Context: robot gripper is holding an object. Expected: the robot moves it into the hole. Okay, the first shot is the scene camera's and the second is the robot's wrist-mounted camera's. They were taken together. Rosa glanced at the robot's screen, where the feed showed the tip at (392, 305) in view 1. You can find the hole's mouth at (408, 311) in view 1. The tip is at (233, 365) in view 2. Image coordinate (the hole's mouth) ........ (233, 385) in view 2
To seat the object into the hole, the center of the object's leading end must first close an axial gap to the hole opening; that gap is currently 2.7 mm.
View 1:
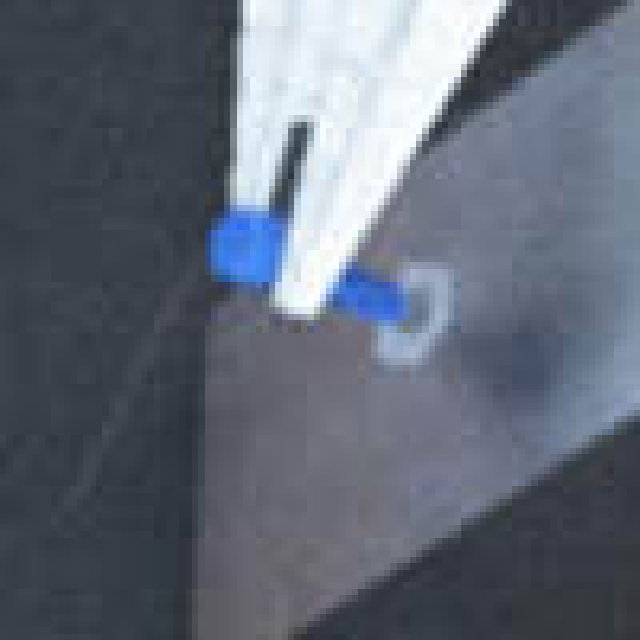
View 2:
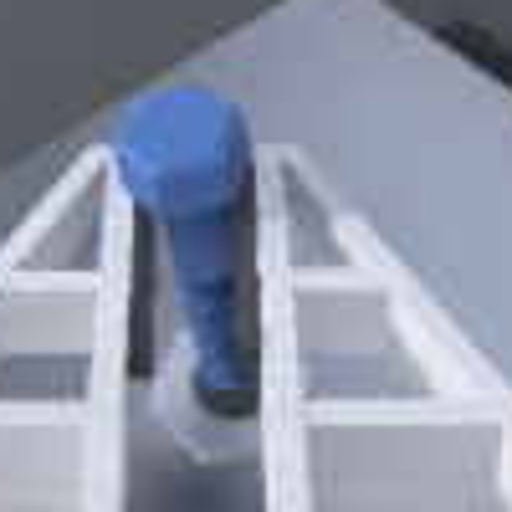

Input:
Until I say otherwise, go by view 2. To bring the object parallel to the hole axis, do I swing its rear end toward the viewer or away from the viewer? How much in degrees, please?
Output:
toward, 3 degrees
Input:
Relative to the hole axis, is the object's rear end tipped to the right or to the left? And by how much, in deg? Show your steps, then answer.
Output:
Tip at (233, 365)
20 mm back along its center line: (196, 210)
If it were straight, that would be at (237, 217)
The difference has a component of 41.2 px to the left
At about 12.24 px/mm, that's 41.2 / 12.24 = 3.4 mm
Its rear end leans asin(3.4 / 20) = 10° that way, so its tip points to the right
=> left, 10 degrees
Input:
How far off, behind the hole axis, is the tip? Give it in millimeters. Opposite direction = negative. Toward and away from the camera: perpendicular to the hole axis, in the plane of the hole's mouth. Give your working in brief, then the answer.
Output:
View 2: tip at (233, 365), hole at (233, 385)
View 1: tip at (392, 305), hole at (408, 311)
Let g be the gap along the axis, d the offset away from view 2's camera, and s the offset to the right in view 2
s ≈ 0.0 mm
In view 2 it looks 1.7 mm out along the axis: 0.58 g + 0.81 d = 1.7
In view 1 it looks 2.3 mm out along the axis: 0.86 g + 0.02 d + 0.52 s = 2.3
Solving: g = 2.7 mm, d = 0.2 mm
=> +0.2
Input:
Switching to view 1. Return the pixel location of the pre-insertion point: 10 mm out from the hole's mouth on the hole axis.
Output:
(350, 283)
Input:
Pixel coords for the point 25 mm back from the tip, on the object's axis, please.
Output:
(257, 250)
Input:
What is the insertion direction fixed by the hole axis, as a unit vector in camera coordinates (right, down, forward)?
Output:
[0.79, 0.46, 0.40]
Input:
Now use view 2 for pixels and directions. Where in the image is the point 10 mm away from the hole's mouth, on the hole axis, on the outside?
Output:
(235, 316)
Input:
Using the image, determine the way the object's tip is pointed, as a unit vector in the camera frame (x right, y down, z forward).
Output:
[0.16, 0.76, 0.63]
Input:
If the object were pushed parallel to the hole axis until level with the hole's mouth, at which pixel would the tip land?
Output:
(233, 383)
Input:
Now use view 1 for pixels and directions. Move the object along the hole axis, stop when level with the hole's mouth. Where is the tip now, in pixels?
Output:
(407, 312)
